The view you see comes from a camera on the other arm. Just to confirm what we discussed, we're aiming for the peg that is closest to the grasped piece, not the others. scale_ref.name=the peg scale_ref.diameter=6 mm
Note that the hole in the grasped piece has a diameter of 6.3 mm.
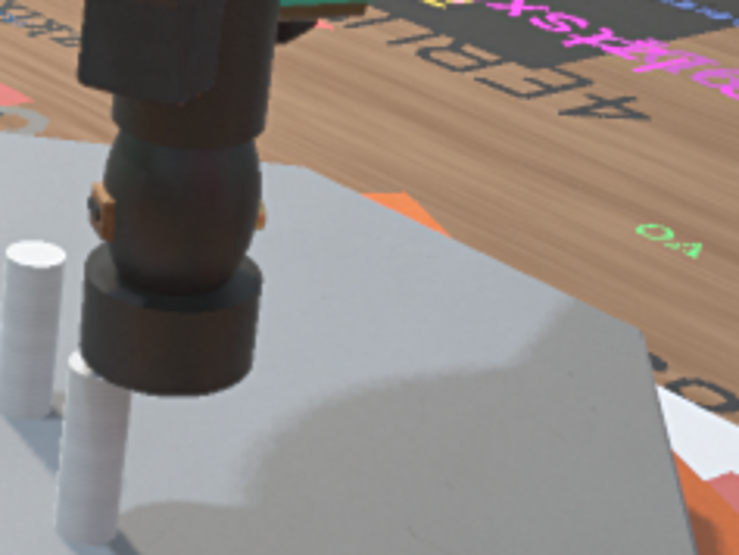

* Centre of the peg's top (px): (102, 363)
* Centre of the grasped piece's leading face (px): (165, 355)
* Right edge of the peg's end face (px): (135, 367)
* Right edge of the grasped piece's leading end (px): (252, 364)
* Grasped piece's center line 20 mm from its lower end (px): (184, 153)
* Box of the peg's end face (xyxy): [69, 348, 135, 378]
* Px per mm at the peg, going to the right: 11.1
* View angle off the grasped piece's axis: 61°
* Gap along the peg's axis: 2 mm
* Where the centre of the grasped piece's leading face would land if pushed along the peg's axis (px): (162, 377)
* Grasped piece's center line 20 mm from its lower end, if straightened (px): (188, 149)
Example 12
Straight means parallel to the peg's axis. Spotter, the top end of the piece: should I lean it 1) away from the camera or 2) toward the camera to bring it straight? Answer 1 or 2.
1
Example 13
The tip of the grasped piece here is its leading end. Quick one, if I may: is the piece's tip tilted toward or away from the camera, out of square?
Away
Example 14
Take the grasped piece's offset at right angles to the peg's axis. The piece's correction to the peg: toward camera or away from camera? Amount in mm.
Away from camera, 1 mm.
